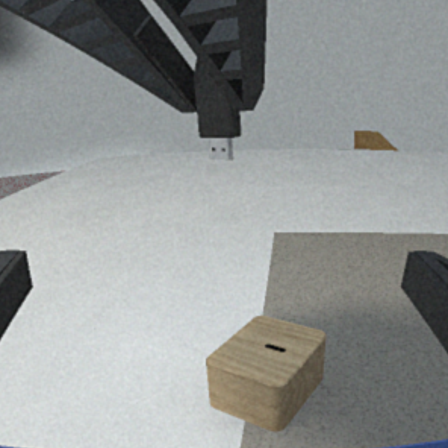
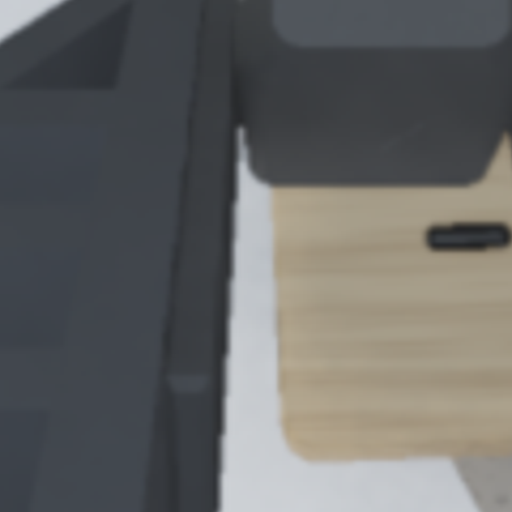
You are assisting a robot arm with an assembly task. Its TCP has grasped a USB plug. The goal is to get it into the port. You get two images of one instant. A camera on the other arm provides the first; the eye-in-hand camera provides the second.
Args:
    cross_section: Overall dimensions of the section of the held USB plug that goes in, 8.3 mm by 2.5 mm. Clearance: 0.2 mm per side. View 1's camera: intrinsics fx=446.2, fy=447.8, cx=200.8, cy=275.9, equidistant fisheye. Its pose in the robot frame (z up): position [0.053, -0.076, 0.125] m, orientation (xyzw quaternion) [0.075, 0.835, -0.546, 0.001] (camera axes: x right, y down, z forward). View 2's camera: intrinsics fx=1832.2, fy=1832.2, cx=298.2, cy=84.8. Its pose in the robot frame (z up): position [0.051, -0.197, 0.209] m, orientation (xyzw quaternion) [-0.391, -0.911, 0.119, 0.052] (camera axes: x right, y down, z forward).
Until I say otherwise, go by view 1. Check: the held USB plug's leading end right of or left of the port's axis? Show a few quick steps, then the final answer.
Tip at (221, 159), port at (275, 348)
Gap along the axis ≈ 67.4 mm
Pushed straight in, it lands at (233, 348)
Its miss has a component of 41.4 px left
Scale that way ≈ 2.77 px/mm
Offset = 41.4 / 2.77 = 14.9 mm
Answer: Left
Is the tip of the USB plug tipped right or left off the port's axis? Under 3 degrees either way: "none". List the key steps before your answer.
Tip at (221, 159)
20 mm back along its center line: (216, 94)
If it were straight, that would be at (216, 94)
The difference has a component of 0.0 px left
At about 3.38 px/mm, that's 0.0 / 3.38 = 0.0 mm
Its top leans asin(0.0 / 20) = 0° that way
Answer: none
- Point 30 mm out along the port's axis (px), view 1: (274, 271)
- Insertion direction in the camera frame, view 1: [0.08, 0.91, 0.40]
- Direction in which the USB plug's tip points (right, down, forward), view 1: [0.08, 0.91, 0.40]
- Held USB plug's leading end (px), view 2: (363, 167)
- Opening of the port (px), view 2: (468, 236)
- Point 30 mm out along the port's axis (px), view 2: (503, 169)
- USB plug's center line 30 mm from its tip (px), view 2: (388, 18)
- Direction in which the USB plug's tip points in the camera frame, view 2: [0.00, 0.26, 0.97]
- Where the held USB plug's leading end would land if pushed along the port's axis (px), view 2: (337, 320)
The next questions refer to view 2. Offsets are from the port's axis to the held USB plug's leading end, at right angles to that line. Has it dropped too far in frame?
Yes
